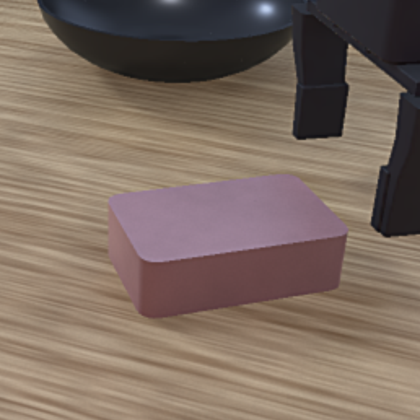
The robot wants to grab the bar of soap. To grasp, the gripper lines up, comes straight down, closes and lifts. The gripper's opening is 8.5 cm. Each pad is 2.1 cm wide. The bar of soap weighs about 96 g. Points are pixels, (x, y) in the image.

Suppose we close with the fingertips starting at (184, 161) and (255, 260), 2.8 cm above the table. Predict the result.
The fingers miss it, and close on air.
